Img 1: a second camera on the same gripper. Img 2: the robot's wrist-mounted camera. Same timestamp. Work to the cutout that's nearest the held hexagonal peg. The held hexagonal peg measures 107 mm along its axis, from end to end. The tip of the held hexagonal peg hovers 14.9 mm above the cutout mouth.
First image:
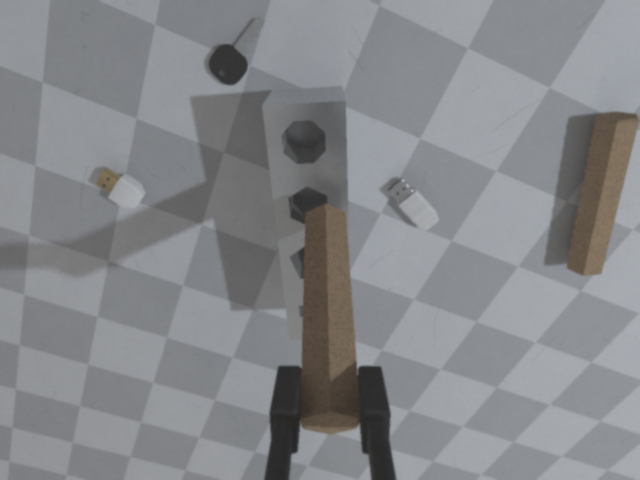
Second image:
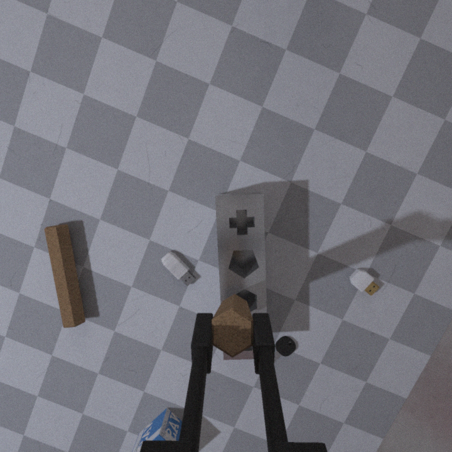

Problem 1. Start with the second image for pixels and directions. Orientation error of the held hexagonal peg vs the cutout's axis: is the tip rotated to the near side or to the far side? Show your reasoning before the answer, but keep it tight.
If it were straight, the held hexagonal peg would be seen about 24° from end-on
It's seen about 6° from end-on
Its back end leans 24 - 6 = 18° to the near side, so its tip points to the far side
Answer: Far side

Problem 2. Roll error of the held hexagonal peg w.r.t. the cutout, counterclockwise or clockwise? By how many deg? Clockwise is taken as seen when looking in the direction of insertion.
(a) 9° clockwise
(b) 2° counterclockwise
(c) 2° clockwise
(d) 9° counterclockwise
c

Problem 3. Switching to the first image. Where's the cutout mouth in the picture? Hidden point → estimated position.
[308, 207]

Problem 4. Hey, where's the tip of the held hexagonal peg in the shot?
[325, 219]

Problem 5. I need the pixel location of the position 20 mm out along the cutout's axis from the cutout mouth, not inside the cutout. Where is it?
[307, 222]

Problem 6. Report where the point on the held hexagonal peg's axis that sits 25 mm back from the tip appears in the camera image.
[326, 254]

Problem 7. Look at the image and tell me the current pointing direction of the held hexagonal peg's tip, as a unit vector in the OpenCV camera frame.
[-0.01, -0.72, 0.69]

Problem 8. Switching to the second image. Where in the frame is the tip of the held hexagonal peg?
[234, 308]

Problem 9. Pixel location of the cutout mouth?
[245, 302]

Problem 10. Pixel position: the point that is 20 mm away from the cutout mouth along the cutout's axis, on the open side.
[246, 311]

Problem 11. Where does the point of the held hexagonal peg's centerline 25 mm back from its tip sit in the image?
[234, 311]

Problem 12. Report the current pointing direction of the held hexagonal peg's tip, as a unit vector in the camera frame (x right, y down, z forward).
[0.04, 0.16, 0.99]

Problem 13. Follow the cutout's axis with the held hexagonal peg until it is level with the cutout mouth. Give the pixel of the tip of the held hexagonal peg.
[234, 301]

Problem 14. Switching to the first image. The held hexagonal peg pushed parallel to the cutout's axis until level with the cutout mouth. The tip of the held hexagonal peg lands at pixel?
[325, 207]

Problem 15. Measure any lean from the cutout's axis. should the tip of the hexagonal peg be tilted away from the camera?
yes

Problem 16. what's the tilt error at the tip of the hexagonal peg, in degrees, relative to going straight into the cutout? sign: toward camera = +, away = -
+18°
